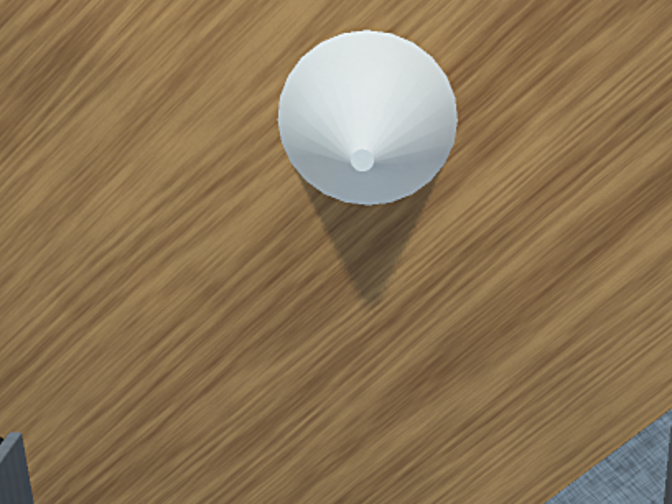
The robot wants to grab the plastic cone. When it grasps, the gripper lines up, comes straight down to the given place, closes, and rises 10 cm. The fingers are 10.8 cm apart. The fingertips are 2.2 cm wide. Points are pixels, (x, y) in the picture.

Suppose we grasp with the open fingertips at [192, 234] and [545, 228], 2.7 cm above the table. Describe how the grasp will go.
The fingers miss it, and close on air.
